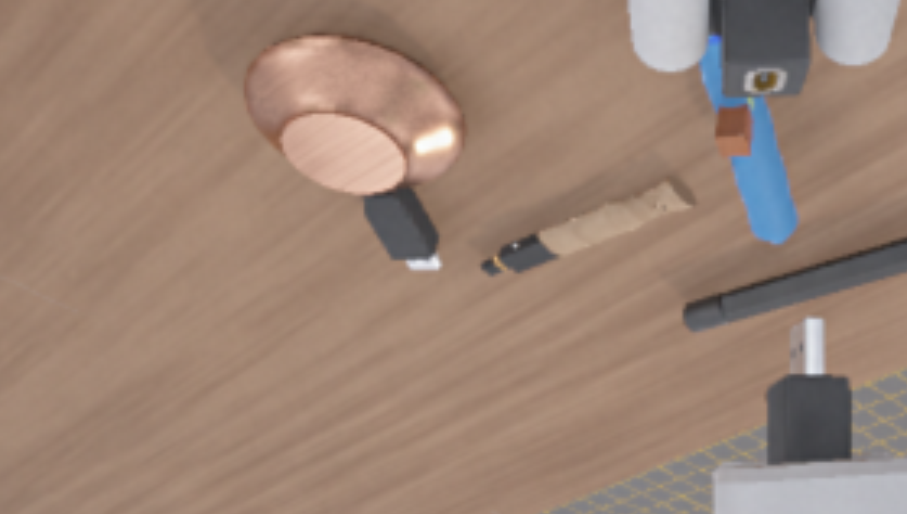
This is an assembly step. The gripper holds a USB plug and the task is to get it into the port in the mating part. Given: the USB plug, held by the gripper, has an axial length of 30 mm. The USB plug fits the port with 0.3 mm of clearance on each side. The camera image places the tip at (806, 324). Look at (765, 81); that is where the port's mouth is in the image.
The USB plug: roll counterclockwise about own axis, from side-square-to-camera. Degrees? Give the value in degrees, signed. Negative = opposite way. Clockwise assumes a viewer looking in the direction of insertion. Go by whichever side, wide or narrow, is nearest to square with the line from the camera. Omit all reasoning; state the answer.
-16
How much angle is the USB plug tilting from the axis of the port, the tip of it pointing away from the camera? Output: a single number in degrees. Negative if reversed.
8
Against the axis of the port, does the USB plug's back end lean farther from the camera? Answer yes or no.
no
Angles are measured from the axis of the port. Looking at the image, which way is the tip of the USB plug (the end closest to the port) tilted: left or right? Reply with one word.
right
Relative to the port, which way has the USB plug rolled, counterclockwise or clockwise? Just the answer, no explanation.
clockwise
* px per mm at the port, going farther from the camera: 2.1
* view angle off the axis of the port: 75°
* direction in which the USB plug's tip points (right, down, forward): [0.00, -0.97, 0.24]
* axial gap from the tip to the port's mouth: 30 mm
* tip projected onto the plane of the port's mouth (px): (794, 82)
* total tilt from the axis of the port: 8°
